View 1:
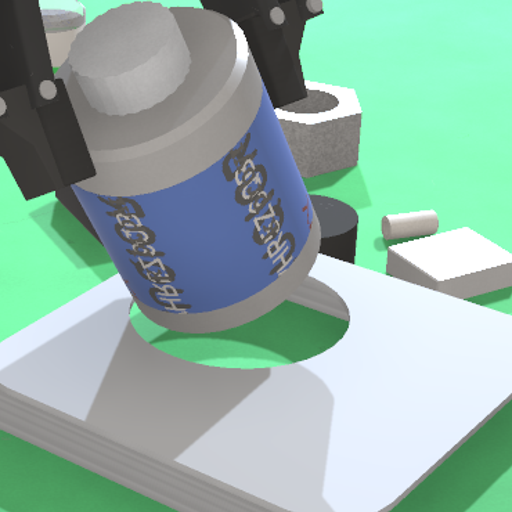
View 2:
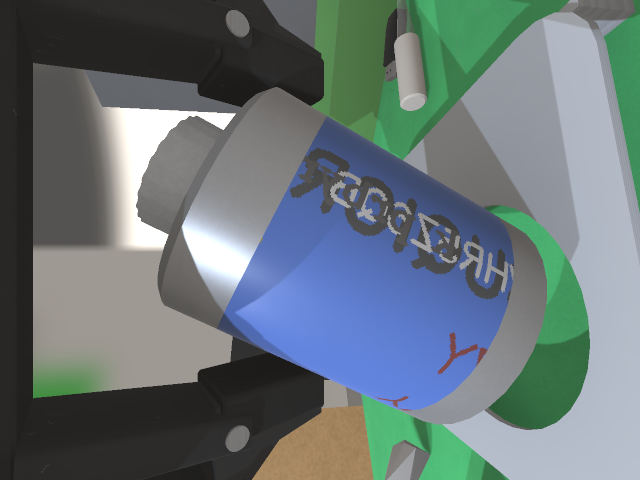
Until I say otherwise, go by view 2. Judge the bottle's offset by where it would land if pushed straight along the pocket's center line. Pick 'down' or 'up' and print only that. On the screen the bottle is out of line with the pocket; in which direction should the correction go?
up
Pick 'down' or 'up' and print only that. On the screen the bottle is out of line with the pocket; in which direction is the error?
down
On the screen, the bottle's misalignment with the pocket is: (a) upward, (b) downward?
(b) downward
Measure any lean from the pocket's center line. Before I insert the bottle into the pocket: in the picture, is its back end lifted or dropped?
Lifted
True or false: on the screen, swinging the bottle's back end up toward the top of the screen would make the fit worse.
True
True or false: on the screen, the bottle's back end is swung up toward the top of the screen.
True
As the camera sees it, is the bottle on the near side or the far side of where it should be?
the near side
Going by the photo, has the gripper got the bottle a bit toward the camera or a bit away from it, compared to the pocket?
A bit toward the camera, 5.6 mm.
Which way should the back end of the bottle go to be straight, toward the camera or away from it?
Away from the camera, by 9.1°.
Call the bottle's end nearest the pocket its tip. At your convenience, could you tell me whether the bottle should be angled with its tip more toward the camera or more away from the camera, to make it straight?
Toward
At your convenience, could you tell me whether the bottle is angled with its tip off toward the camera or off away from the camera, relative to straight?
Away
